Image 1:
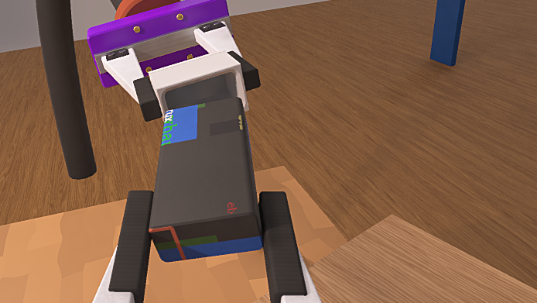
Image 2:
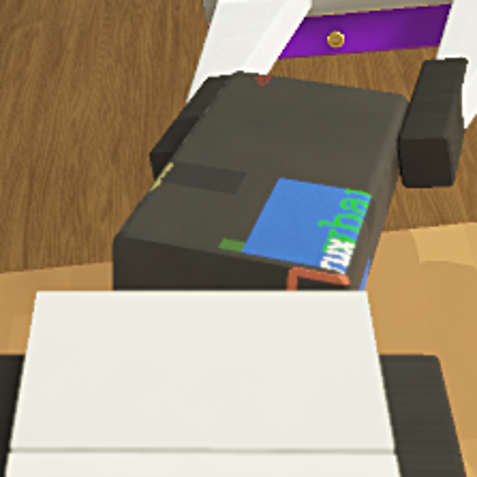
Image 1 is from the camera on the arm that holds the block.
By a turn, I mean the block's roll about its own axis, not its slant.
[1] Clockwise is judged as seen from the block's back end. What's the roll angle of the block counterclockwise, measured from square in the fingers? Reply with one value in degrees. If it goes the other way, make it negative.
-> 13

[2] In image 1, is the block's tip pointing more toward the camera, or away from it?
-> Away
